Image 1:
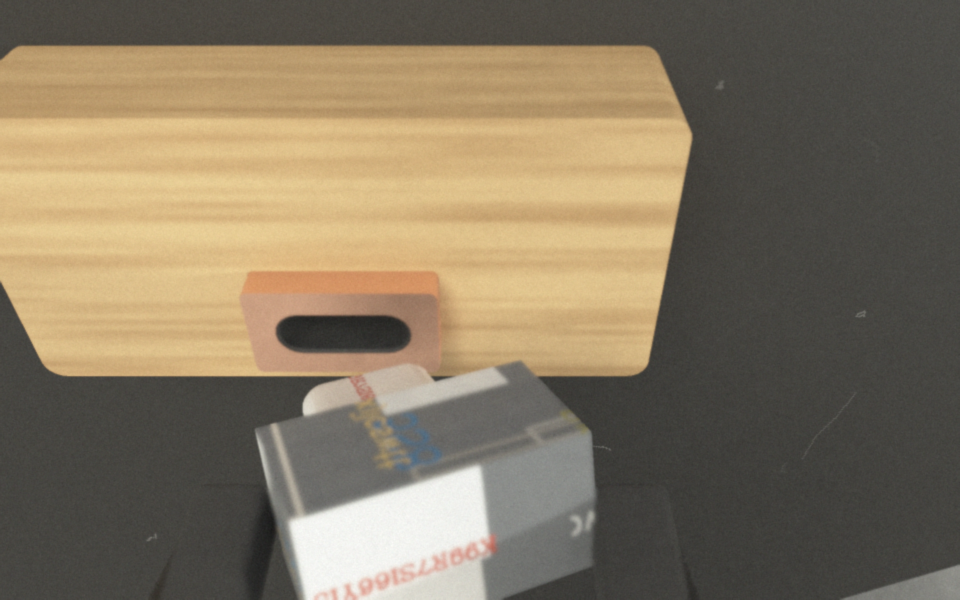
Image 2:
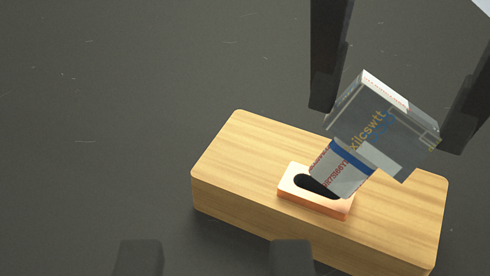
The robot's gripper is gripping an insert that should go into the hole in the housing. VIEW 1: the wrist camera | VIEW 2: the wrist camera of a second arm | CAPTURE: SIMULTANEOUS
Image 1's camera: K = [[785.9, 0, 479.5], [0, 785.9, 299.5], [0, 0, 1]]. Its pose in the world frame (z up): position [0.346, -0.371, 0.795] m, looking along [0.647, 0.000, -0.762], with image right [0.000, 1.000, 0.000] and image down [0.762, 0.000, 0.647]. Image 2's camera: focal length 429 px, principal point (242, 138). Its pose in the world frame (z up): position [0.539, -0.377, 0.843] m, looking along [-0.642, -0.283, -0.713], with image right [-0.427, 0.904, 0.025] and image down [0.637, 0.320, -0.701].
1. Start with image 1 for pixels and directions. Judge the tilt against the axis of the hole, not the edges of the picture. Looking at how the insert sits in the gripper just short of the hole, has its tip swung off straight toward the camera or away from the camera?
Its tip has swung 27° away from the camera.

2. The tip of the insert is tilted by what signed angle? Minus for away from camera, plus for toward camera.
-27°

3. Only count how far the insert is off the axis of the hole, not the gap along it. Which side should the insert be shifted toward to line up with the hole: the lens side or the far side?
the lens side

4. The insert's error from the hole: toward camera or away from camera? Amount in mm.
Away from camera, 3 mm.

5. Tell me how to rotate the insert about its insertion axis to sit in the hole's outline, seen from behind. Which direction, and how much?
Clockwise, 2 degrees

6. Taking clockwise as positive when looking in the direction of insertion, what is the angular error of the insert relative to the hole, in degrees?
-2°

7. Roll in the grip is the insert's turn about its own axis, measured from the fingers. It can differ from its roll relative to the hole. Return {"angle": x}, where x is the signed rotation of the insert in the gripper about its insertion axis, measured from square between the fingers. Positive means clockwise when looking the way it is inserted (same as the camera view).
{"angle": -6}

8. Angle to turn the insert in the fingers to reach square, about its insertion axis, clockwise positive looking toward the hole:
+6°

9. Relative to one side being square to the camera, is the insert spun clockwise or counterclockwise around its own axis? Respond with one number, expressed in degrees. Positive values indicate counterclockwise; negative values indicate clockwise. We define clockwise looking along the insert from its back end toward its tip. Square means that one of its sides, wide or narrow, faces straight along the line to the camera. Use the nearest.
-20

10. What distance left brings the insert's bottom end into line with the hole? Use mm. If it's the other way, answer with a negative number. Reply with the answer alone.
+5

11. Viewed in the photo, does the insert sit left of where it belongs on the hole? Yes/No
No

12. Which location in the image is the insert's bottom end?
(366, 392)

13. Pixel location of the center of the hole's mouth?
(343, 334)

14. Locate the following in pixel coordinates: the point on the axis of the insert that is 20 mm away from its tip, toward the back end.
(403, 453)

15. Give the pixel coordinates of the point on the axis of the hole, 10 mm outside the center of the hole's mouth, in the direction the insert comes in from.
(334, 382)

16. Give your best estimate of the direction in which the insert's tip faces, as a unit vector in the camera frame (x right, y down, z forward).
[-0.36, -0.28, 0.89]

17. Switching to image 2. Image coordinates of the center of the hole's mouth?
(317, 186)

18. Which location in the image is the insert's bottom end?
(327, 184)

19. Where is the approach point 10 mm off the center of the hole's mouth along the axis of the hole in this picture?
(321, 170)

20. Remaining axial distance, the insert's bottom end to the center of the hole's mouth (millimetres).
8 mm

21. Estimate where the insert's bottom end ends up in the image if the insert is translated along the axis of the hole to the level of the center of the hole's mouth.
(324, 197)

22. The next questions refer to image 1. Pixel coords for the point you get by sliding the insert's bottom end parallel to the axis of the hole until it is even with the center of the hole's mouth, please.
(371, 353)
